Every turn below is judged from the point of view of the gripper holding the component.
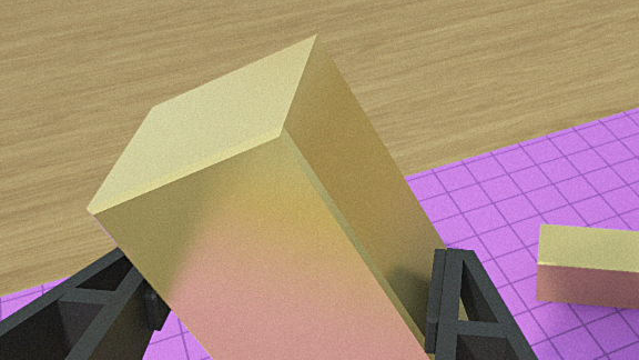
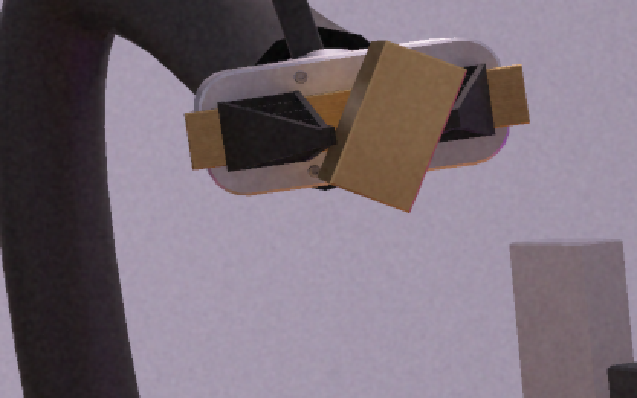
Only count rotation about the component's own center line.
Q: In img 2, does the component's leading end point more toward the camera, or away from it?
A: Toward

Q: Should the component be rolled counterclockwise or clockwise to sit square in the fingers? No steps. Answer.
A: Clockwise

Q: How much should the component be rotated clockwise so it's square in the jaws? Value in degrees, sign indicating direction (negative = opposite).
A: +29

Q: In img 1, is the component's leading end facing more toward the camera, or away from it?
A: Away
